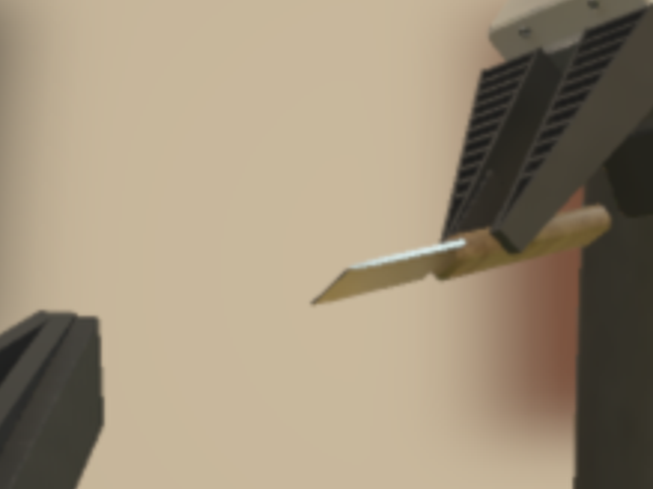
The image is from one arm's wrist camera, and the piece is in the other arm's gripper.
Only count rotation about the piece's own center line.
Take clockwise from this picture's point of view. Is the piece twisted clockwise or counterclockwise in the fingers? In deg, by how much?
19° counterclockwise
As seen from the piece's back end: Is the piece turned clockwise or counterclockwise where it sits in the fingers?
Clockwise
